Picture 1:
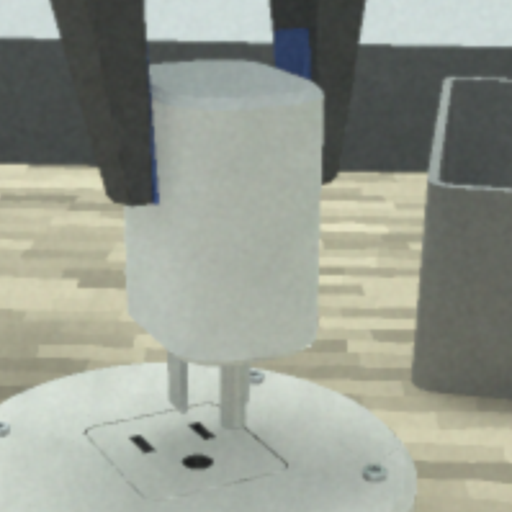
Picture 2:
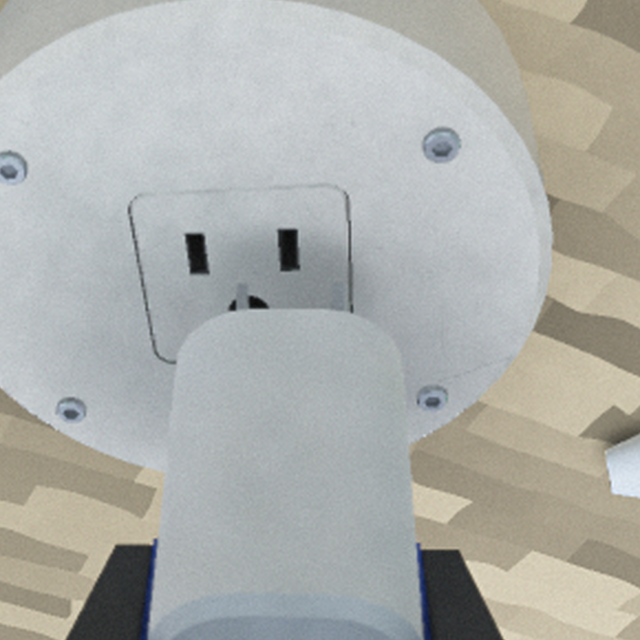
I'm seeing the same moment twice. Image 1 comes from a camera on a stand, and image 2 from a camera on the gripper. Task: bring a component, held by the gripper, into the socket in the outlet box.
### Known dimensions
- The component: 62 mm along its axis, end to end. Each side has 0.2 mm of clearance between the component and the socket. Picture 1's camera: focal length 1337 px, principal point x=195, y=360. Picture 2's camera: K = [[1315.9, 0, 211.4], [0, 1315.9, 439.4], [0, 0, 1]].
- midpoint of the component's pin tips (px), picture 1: x=220, y=413
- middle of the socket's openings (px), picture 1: x=183, y=448
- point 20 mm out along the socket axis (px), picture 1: x=184, y=351
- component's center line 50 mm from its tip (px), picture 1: x=219, y=149
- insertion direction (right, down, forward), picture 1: [-0.01, 0.91, 0.41]
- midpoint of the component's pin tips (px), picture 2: x=289, y=328
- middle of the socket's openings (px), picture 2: x=245, y=280
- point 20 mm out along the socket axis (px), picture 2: x=240, y=381
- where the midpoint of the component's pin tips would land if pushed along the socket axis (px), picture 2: x=290, y=293
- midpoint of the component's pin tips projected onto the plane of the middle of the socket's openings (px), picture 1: x=219, y=448

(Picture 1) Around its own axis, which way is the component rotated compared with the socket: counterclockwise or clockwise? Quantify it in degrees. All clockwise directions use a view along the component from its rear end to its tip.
clockwise, 3.7°

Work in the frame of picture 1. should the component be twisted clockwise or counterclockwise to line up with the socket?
counterclockwise

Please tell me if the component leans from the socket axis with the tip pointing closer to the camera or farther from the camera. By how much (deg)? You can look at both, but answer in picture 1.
closer, 2.1°

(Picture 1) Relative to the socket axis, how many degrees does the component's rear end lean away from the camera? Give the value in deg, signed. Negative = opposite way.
2.1

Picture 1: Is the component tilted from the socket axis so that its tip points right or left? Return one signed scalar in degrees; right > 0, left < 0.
1.0
